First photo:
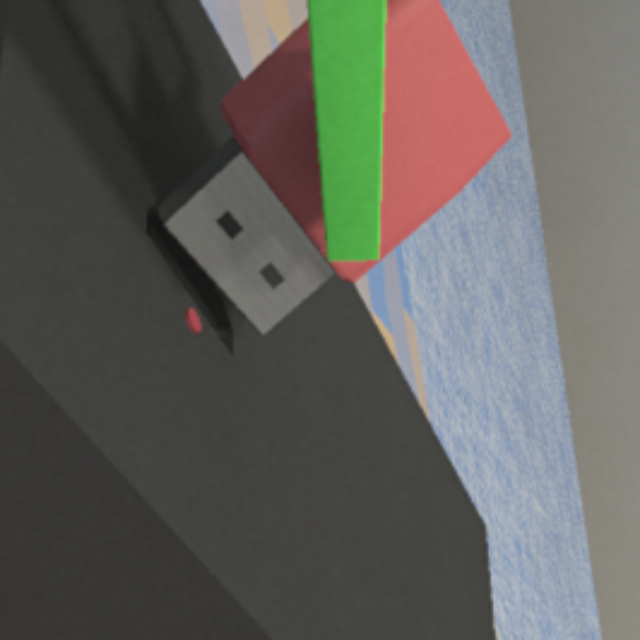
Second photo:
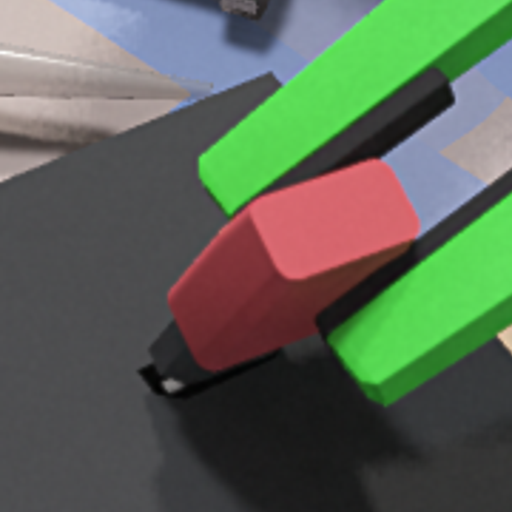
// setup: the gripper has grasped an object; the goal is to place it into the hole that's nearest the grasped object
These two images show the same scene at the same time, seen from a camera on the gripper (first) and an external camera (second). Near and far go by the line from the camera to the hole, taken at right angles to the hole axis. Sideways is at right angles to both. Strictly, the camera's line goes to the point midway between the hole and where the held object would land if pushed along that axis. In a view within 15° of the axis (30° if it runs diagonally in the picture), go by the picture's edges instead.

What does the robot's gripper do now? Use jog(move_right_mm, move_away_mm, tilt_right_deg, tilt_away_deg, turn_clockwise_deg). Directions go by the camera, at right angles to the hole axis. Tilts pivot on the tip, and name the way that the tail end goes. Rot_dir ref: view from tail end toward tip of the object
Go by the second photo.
jog(0.0, 0.1, -19, 11, -1)
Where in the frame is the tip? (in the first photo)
(207, 270)
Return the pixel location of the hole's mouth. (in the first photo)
(192, 277)
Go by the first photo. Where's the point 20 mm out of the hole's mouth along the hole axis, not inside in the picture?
(400, 192)
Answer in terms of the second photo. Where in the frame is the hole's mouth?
(216, 359)
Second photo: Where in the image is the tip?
(218, 349)
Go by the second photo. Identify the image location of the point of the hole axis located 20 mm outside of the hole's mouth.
(236, 213)
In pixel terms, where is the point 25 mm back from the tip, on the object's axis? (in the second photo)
(325, 230)
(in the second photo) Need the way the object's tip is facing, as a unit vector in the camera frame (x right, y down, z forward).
[-0.40, 0.61, 0.69]
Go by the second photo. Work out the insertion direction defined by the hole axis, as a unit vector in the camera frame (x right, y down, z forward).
[-0.10, 0.82, 0.57]
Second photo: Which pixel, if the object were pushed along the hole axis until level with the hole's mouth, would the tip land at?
(216, 360)
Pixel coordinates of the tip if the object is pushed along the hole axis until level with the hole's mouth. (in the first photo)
(193, 276)
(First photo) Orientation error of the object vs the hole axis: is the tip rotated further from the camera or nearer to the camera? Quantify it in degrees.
Nearer, 12.3°
